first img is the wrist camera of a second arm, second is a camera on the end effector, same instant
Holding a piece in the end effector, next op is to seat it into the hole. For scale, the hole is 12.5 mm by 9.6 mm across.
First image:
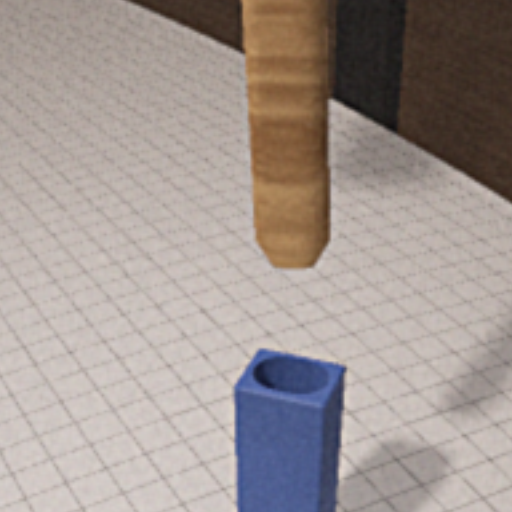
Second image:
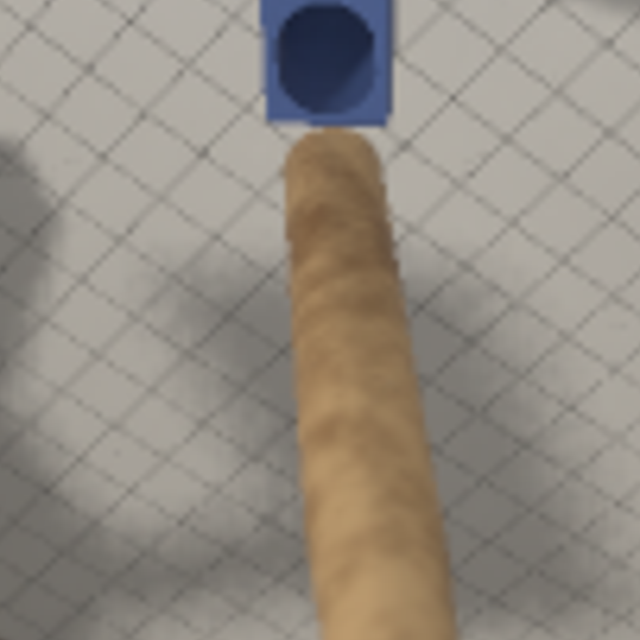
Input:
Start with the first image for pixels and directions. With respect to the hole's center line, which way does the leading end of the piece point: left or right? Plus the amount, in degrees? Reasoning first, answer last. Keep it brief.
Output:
Leading end at (293, 263)
30 mm back along its center line: (287, 68)
If it were straight, that would be at (296, 74)
The difference has a component of 10.0 px left
At about 7.44 px/mm, that's 10.0 / 7.44 = 1.3 mm
Its back end leans asin(1.3 / 30) = 2° that way, so its leading end points right
Answer: right, 2 degrees

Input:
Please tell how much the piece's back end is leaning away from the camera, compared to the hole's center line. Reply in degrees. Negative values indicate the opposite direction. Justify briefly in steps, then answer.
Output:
If it were straight, the piece would be seen about 61° from end-on
It's seen about 69° from end-on
Its back end leans 69 - 61 = 8° farther from the camera, so its leading end points closer to the camera
Answer: 8

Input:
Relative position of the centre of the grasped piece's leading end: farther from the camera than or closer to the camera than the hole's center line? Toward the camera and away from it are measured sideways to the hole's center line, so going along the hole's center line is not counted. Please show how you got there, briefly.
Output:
The first image: leading end at (293, 263), hole at (290, 375)
The second image: leading end at (332, 164), hole at (326, 59)
Let g be the gap along the axis, d the offset away from the first image's camera, and s the offset to the right in the first image
s ≈ 0.1 mm
In the first image it looks 17.1 mm out along the axis: 0.82 g + 0.58 d = 17.1
In the second image it looks 1.7 mm across the axis (right is positive): 0.9 d + 0.43 s = 1.7
Solving: g = 19.6 mm, d = 1.8 mm
Answer: farther

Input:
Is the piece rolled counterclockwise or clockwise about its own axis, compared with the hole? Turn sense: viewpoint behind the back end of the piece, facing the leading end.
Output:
counterclockwise

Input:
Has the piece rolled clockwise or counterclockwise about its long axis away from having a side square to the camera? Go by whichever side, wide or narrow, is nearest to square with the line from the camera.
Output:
clockwise
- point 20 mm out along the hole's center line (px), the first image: (292, 266)
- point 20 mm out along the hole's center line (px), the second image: (312, 171)
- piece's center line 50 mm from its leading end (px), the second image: (376, 536)
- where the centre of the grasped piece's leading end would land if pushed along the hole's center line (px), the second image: (344, 55)
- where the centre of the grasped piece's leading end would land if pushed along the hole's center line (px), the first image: (291, 368)

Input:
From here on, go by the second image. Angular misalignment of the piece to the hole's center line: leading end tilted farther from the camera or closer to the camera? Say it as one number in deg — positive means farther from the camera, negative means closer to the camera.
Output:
5

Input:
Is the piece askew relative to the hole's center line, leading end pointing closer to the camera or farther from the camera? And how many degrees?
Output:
farther, 5 degrees
